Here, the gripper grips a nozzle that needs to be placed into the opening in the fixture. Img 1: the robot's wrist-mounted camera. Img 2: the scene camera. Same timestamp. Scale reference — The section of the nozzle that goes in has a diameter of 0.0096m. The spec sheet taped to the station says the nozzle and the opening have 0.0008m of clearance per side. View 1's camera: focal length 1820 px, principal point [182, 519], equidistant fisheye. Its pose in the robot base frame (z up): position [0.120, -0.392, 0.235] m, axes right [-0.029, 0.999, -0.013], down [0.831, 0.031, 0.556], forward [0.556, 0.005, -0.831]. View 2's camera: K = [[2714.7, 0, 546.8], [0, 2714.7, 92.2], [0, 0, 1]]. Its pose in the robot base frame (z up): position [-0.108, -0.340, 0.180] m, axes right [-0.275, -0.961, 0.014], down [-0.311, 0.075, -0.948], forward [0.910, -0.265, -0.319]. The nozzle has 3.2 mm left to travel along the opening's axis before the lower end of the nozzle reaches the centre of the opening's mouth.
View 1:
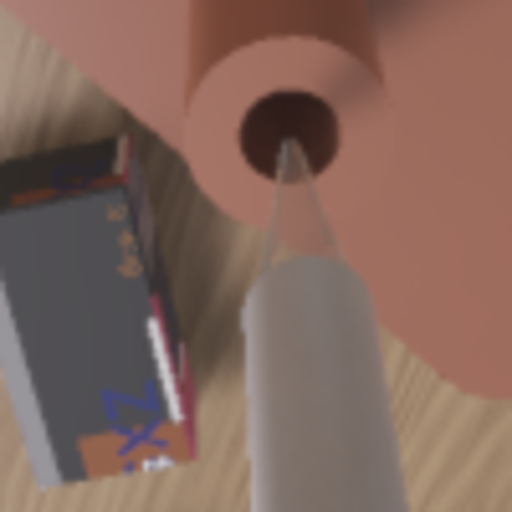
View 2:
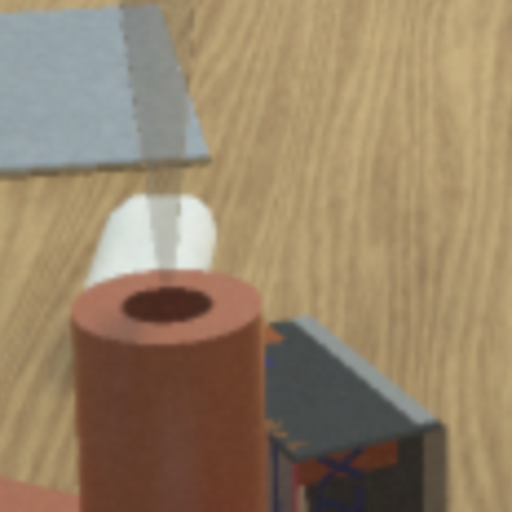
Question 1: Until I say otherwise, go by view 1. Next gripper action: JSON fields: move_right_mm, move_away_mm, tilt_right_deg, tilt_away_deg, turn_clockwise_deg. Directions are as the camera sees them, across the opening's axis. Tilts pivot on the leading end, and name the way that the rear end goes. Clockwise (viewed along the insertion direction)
{"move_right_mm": 0.1, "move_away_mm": 0.1, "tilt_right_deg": 0, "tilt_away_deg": 0, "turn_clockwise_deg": 0}
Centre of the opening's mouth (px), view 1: [289, 136]
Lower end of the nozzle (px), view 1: [290, 146]
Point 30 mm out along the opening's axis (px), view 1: [302, 255]
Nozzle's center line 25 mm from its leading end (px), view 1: [301, 245]
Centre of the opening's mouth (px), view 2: [167, 305]
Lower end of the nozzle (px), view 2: [167, 280]
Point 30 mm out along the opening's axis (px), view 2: [159, 67]
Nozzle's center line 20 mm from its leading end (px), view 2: [161, 123]
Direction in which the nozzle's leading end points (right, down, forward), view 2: [-0.01, 0.95, 0.32]
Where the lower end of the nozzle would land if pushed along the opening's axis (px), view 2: [167, 305]
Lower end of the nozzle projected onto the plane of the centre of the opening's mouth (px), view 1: [289, 135]
